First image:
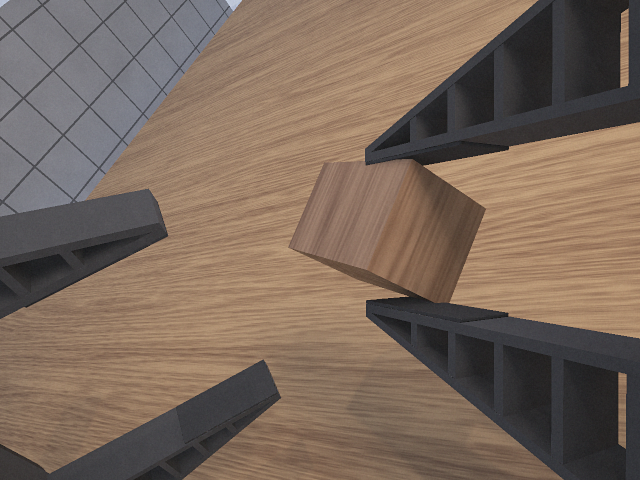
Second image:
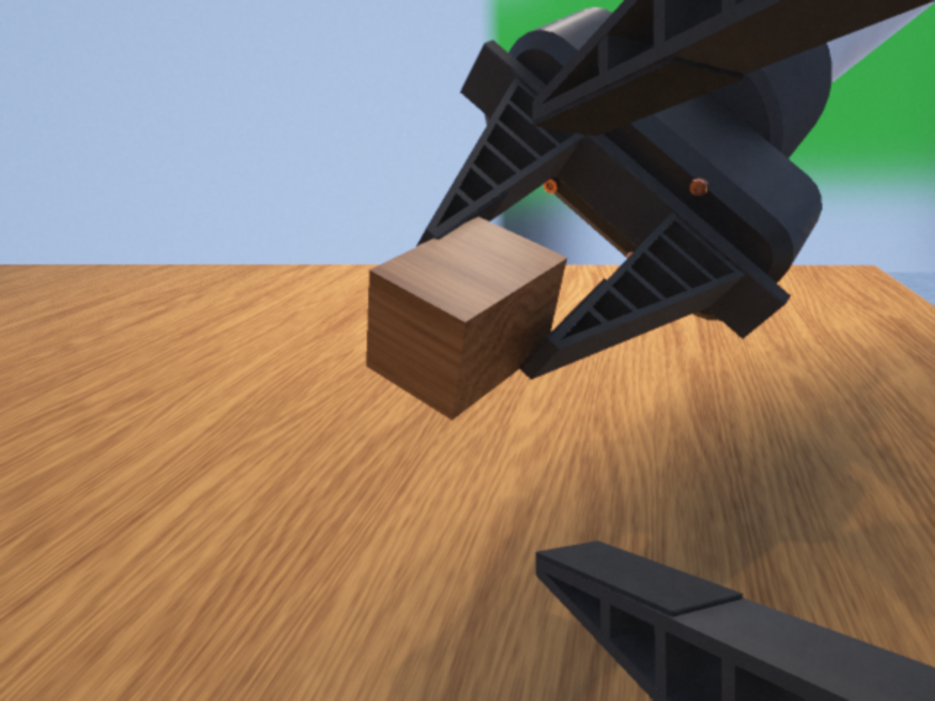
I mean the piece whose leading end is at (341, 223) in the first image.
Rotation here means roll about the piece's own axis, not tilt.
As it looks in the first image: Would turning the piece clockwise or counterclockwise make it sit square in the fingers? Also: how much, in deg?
23° counterclockwise

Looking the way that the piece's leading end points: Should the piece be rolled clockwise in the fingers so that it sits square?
No

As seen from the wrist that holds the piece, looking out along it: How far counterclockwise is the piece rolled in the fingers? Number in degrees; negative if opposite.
-23

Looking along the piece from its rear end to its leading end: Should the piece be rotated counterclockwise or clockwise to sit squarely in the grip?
Counterclockwise
